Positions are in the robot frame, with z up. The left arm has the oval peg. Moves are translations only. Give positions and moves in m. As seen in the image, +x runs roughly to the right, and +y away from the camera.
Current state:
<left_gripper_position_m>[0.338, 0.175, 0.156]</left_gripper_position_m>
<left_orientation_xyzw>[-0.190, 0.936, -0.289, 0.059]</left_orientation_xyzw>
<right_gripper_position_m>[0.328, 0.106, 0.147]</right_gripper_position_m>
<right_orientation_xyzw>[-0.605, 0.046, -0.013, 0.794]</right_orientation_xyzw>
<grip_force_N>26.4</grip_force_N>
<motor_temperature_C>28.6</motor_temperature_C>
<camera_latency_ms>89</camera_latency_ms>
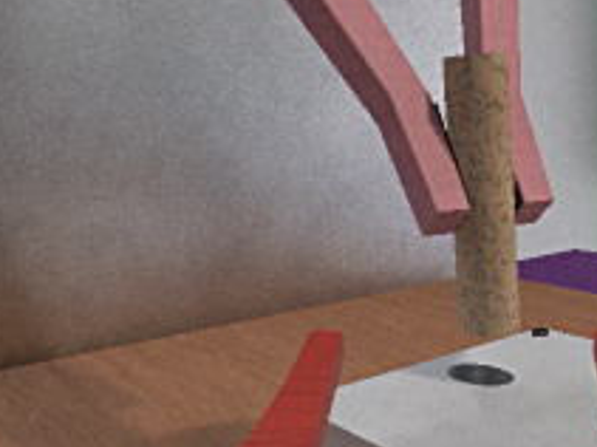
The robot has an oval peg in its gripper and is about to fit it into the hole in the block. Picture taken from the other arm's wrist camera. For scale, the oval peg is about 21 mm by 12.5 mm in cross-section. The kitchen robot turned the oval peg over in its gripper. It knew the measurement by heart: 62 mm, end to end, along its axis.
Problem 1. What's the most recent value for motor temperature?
28.6 C

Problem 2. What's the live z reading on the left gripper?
0.156 m

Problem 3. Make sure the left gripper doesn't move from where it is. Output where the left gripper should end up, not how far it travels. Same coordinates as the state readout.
[0.338, 0.175, 0.156]
